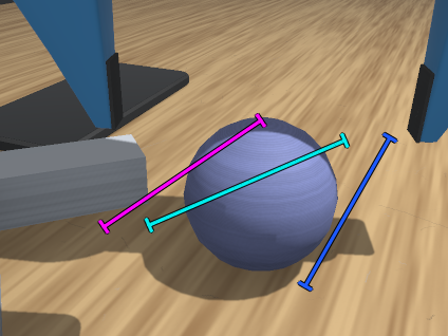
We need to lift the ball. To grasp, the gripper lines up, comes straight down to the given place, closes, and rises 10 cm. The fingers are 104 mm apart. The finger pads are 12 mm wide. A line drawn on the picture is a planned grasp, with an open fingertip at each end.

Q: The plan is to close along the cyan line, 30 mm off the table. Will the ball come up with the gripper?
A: Yes
